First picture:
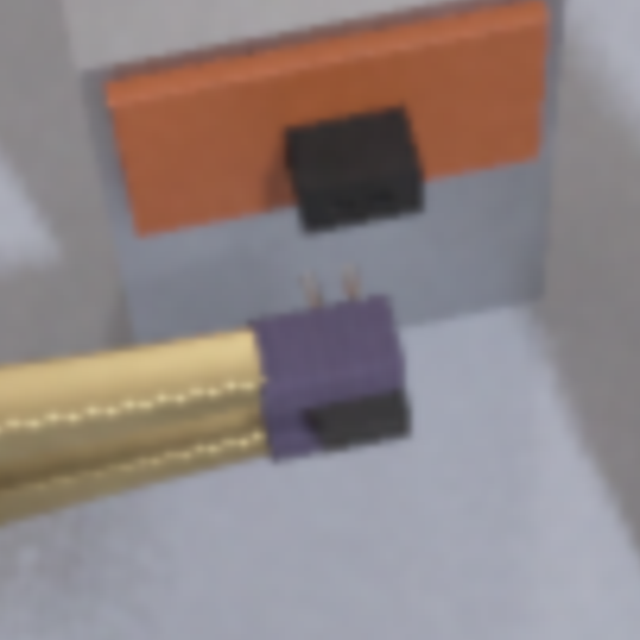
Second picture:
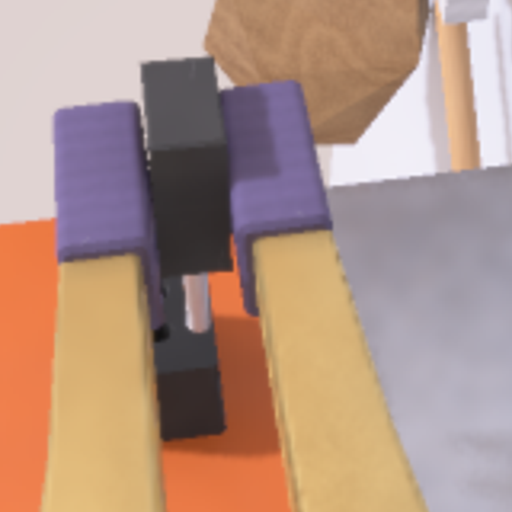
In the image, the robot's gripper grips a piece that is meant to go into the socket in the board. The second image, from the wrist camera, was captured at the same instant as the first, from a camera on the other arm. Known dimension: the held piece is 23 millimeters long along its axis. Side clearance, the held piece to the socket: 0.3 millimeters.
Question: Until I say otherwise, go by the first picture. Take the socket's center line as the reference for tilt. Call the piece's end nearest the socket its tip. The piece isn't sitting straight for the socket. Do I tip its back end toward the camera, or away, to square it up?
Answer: Toward
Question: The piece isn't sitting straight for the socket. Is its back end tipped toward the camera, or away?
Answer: Away
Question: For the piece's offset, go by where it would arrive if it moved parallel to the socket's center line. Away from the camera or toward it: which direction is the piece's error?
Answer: Away from the camera.
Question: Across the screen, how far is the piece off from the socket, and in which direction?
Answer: 6.2 mm to the left
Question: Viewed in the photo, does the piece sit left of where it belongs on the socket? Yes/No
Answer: Yes
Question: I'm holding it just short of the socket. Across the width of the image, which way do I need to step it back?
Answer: To the right.
